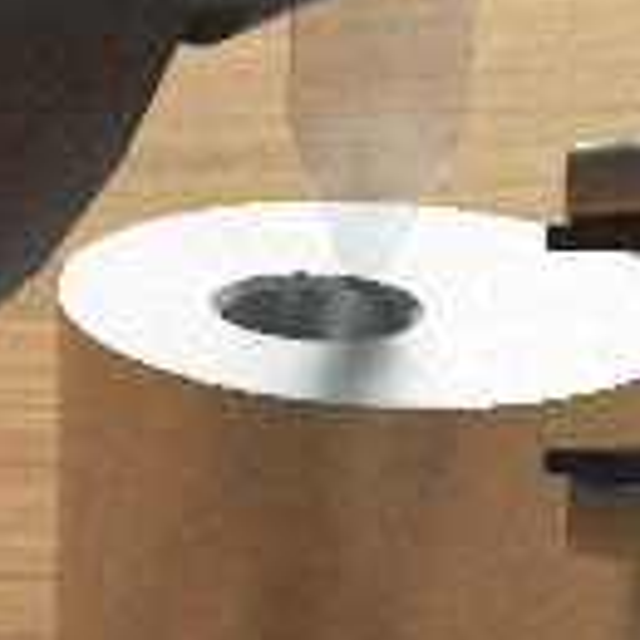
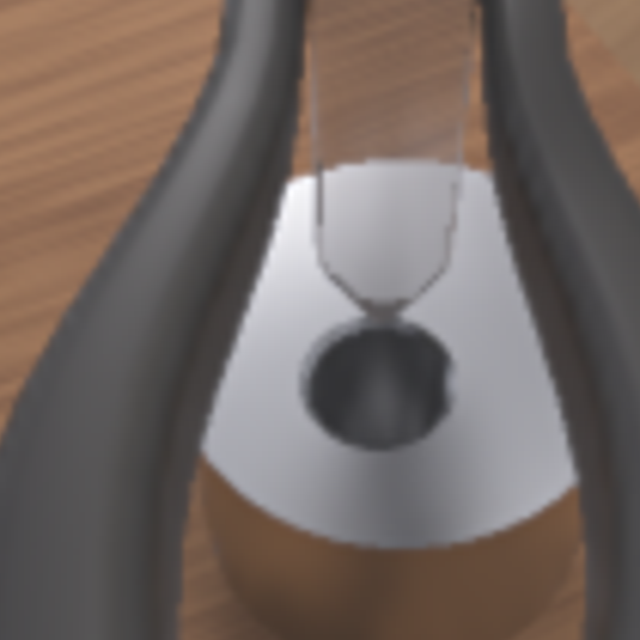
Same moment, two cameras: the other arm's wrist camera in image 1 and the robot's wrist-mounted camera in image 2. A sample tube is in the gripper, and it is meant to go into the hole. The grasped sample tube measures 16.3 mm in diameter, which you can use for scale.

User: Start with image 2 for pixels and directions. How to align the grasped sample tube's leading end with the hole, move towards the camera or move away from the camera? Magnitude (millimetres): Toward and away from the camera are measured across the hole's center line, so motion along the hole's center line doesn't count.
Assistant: towards, 10.0 mm
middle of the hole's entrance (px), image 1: [317, 305]
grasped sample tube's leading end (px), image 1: [363, 269]
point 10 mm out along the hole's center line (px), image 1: [323, 197]
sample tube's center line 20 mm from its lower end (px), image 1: [379, 57]
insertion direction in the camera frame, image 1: [-0.02, 0.94, 0.34]
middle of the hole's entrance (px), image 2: [378, 381]
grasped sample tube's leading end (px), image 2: [381, 310]
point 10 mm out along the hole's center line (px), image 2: [378, 339]
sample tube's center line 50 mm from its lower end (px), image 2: [391, 37]
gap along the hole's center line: 0.7 mm
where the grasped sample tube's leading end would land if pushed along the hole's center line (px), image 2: [381, 313]
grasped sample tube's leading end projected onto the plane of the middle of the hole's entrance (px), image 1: [363, 276]
